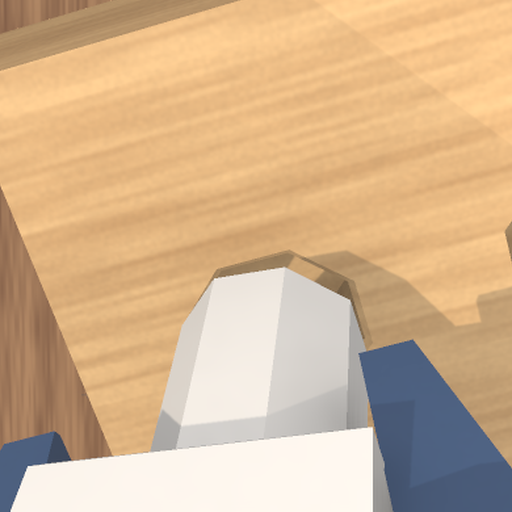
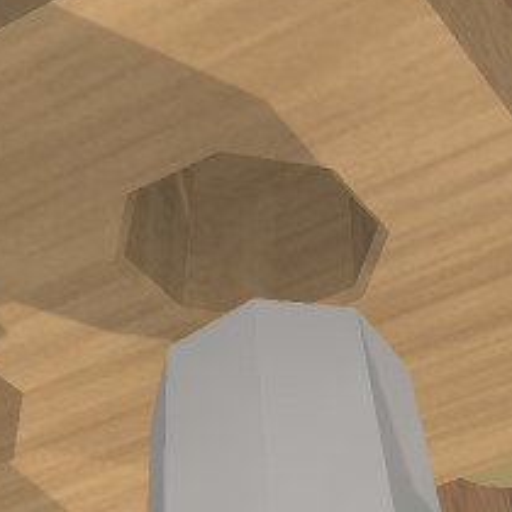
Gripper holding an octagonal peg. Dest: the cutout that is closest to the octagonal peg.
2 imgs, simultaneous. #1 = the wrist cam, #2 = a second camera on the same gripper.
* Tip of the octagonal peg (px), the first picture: (274, 340)
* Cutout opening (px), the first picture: (277, 334)
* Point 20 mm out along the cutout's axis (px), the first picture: (288, 458)
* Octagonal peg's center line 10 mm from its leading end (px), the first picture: (264, 415)
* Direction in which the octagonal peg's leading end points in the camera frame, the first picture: [0.14, -0.45, 0.88]
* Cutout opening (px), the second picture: (249, 248)
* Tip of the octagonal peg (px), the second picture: (279, 395)
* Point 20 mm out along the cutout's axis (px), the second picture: (238, 504)
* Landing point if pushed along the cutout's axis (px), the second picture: (281, 289)
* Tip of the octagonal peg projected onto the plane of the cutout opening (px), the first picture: (270, 291)

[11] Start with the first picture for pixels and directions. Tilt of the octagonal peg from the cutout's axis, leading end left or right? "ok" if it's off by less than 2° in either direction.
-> Right

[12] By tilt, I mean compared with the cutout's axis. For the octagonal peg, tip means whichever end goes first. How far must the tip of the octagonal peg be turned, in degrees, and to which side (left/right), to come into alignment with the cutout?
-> 9 degrees, left

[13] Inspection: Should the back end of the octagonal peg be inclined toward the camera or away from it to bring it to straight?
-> The back end should be inclined 8° toward the camera.

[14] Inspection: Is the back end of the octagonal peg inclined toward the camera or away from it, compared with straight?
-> The back end is inclined 8° away from the camera.

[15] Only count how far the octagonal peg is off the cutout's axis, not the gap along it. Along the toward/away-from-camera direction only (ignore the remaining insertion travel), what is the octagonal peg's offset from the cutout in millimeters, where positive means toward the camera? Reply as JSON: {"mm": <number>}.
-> {"mm": 5.7}

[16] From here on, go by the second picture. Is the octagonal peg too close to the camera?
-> No.

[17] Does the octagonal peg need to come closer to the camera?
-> Yes.
